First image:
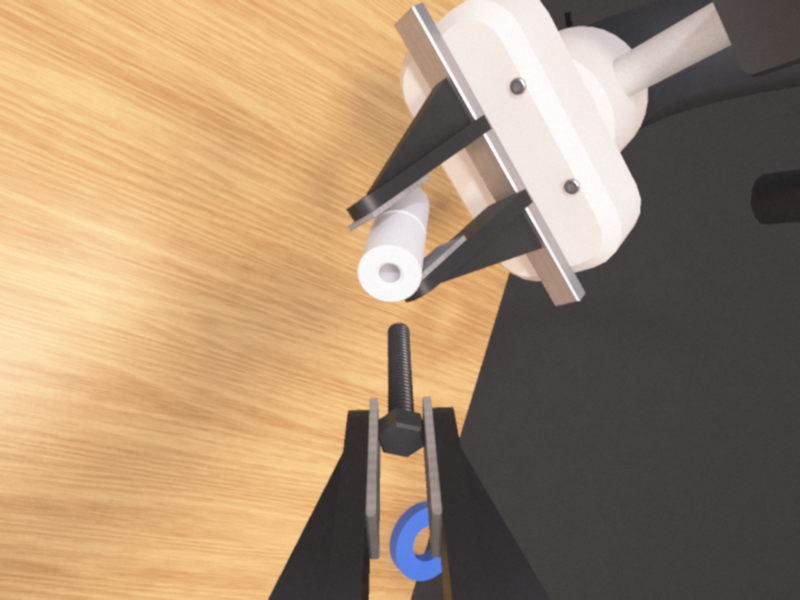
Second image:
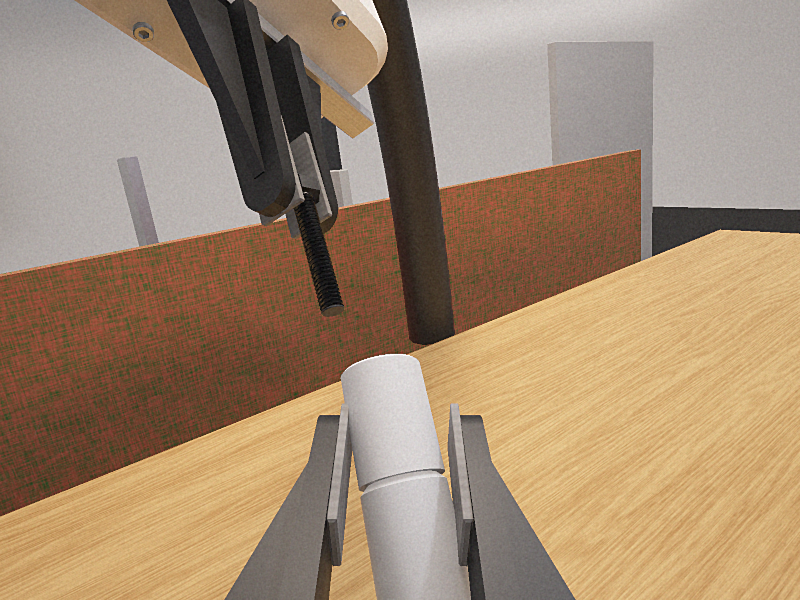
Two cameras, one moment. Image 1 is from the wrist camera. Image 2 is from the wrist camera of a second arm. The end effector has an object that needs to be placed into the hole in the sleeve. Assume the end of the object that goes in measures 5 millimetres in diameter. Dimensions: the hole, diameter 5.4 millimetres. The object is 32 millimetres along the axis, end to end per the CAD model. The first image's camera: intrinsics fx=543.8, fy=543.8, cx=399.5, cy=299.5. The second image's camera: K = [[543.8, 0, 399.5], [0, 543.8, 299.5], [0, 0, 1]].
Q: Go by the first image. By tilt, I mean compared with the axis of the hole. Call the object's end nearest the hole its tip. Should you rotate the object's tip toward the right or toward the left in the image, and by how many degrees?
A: Toward the right, 7°
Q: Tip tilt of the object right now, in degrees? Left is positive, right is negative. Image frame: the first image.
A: +7°
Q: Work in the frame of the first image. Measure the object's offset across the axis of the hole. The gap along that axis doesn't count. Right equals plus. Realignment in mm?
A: -4.5 mm
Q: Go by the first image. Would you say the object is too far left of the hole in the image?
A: No
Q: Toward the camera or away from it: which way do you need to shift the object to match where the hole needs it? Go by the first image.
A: Toward
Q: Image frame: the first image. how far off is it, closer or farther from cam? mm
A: farther, 5.4 mm
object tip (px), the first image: (398, 330)
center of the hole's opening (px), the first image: (389, 275)
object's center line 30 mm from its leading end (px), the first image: (401, 432)
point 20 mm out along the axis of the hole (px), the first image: (378, 321)
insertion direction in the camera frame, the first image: [0.09, -0.52, 0.85]
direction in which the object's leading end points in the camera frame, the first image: [-0.02, -0.55, 0.84]
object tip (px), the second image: (333, 311)
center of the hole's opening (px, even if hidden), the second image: (380, 369)
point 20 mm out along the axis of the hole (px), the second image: (362, 280)
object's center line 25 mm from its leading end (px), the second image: (305, 211)
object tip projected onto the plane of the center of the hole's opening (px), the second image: (344, 377)
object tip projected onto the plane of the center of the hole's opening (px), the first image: (403, 297)
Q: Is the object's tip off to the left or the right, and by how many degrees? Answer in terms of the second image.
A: The right, 5°
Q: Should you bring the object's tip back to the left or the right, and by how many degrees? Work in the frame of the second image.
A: The left, 5°
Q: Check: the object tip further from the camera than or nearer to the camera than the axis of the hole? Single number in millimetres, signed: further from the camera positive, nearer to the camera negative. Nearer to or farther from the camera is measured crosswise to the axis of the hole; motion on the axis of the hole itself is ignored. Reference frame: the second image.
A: 0.5
